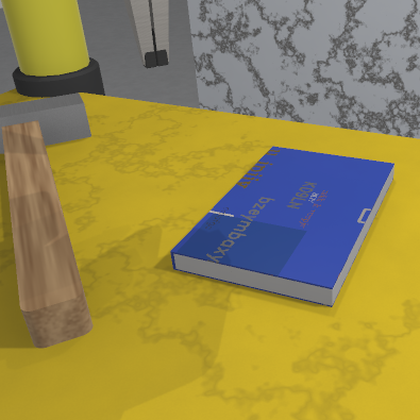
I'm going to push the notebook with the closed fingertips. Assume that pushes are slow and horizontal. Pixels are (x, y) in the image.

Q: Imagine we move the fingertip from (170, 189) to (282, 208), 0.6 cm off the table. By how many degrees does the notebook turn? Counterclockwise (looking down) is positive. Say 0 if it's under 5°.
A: 0
